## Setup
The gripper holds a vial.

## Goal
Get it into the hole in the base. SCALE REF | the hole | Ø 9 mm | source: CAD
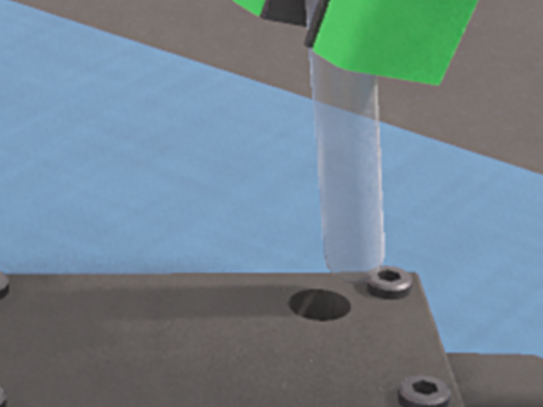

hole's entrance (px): [319, 304]
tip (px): [355, 276]
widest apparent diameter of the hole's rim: 63 px
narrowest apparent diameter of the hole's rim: 32 px
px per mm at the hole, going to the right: 7.1
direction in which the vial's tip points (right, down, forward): [0.11, 0.72, 0.69]
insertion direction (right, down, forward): [-0.03, 0.81, 0.58]
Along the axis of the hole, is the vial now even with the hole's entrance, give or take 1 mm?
no
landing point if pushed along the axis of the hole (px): [352, 301]
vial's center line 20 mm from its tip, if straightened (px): [368, 146]
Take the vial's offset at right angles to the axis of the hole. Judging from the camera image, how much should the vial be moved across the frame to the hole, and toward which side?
5 mm toward the left
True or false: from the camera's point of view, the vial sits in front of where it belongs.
False
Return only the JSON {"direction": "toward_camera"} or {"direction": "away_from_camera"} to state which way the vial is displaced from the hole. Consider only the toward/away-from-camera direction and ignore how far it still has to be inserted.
{"direction": "away_from_camera"}
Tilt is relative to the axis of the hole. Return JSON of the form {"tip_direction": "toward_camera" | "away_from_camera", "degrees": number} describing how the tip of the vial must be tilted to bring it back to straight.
{"tip_direction": "toward_camera", "degrees": 9}
